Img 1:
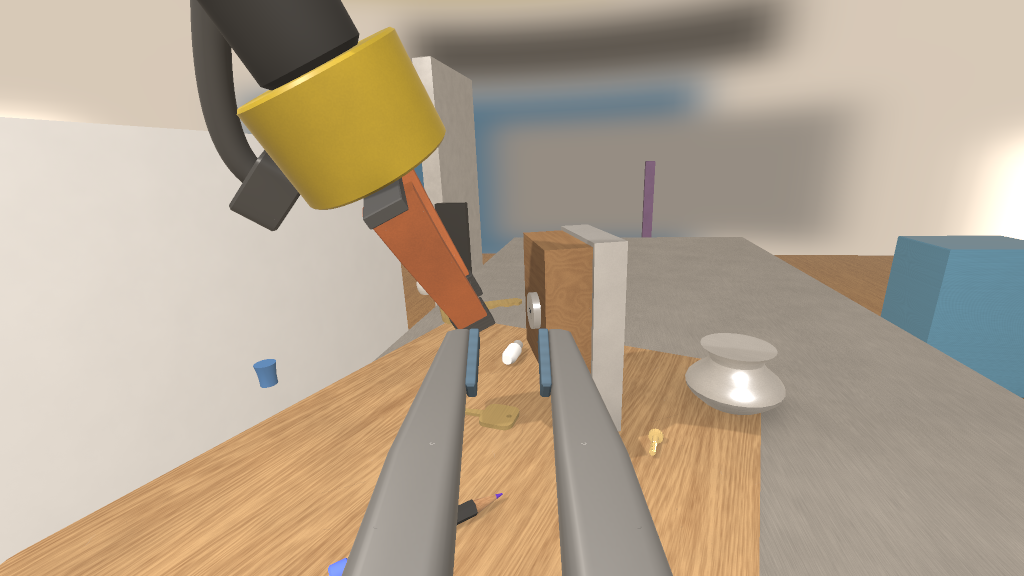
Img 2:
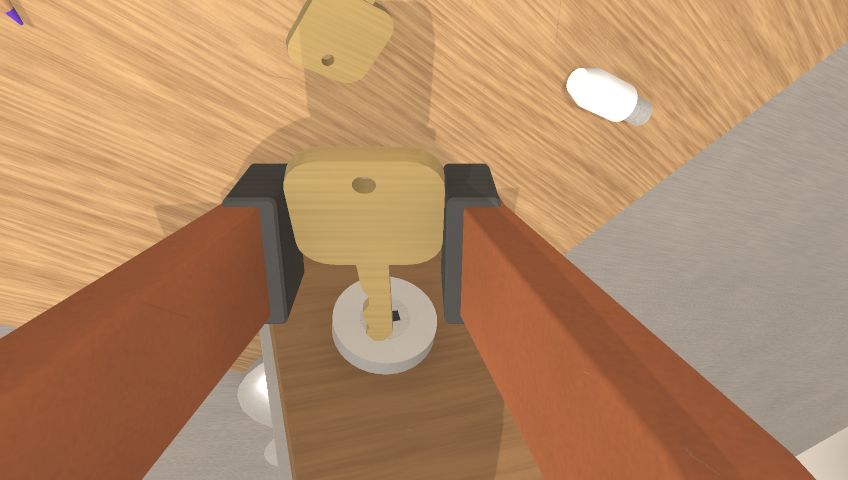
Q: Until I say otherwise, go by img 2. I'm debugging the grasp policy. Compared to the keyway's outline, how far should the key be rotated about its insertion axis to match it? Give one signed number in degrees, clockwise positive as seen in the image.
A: -16°

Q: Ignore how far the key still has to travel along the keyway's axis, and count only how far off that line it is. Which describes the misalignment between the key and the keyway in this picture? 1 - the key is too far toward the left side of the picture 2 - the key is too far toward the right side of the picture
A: 1

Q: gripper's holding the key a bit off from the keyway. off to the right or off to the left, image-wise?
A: to the left

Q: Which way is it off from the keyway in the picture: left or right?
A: Left

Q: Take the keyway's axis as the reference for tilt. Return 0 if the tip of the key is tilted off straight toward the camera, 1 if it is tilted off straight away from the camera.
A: 1

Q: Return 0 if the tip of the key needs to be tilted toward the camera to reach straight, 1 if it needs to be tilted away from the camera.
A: 0

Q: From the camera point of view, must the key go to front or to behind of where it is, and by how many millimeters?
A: To behind, 9.9 mm

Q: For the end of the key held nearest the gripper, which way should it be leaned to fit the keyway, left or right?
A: right

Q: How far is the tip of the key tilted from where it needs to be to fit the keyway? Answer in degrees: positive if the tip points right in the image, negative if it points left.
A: +7°
